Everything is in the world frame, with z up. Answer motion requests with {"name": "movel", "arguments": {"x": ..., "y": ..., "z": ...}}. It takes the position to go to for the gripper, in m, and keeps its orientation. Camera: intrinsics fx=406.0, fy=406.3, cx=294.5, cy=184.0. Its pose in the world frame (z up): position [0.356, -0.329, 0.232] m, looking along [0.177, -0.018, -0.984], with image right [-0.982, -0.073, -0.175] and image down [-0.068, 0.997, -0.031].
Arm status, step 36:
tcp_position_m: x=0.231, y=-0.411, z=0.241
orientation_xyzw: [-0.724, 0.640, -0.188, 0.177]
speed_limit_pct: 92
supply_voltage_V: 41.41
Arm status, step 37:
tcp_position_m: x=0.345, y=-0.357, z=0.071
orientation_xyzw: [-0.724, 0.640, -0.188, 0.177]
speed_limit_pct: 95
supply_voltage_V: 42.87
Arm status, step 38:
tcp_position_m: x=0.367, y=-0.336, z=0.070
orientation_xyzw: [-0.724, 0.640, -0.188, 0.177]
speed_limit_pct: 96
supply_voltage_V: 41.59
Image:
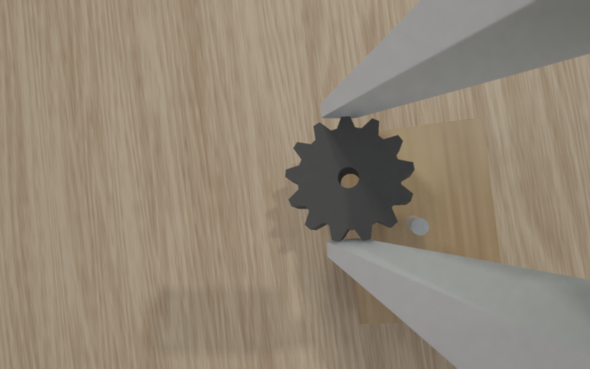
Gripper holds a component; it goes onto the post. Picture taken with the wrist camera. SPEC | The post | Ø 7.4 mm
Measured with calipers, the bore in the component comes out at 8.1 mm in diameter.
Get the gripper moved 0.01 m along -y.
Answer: {"name": "movel", "arguments": {"x": 0.367, "y": -0.346, "z": 0.070}}
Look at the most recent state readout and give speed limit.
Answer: 96%
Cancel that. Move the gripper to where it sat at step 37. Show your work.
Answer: Now at x=0.367, y=-0.336, z=0.070
Move by x=-0.022, y=-0.021, z=0.001
x: 0.367 - 0.022 = 0.345
y: -0.336 - 0.021 = -0.357
z: 0.070 + 0.001 = 0.071
Final answer: {"name": "movel", "arguments": {"x": 0.345, "y": -0.357, "z": 0.071}}
